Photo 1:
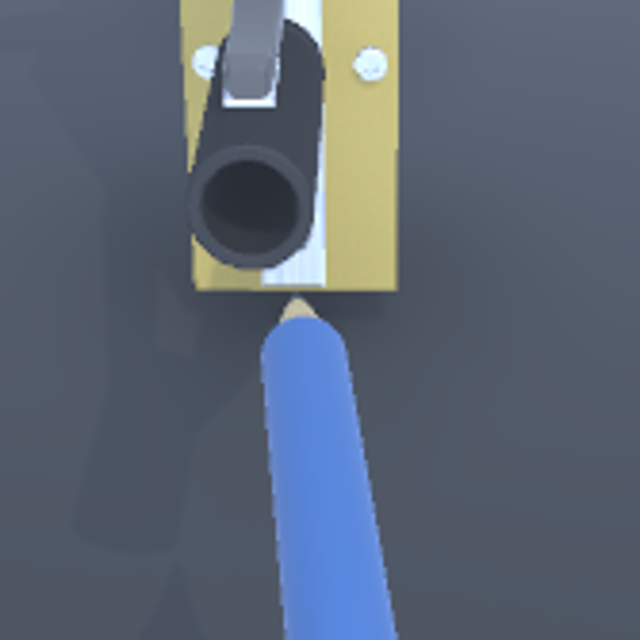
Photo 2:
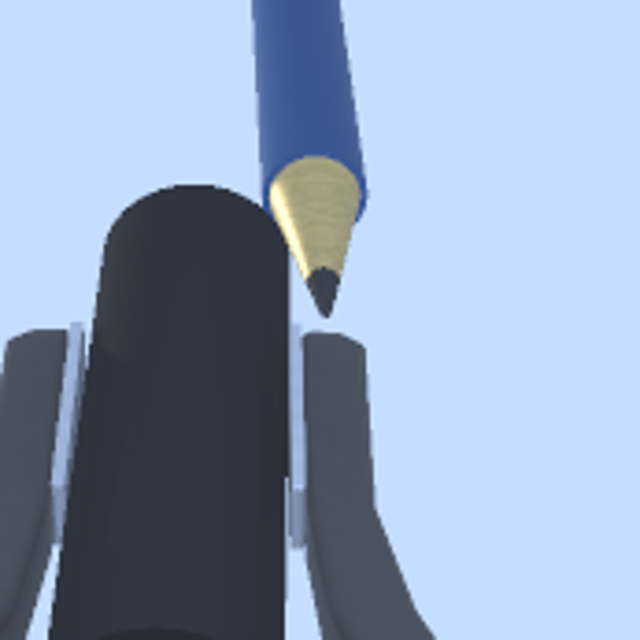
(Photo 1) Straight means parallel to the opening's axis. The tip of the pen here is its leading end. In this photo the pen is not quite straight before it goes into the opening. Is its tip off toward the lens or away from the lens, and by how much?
Away from the lens, 3°
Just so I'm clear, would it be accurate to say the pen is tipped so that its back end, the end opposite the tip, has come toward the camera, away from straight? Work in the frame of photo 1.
Yes
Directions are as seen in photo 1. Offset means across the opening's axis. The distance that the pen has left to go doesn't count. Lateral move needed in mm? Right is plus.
-6.0 mm
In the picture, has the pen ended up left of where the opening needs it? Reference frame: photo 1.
No
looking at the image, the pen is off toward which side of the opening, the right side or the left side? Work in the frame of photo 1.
the right side
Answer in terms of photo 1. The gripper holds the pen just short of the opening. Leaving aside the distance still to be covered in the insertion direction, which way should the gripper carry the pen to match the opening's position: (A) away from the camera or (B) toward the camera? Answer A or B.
B
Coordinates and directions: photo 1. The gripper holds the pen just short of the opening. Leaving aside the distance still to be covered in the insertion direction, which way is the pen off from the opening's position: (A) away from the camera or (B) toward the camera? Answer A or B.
A
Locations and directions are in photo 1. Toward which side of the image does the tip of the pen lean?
Left
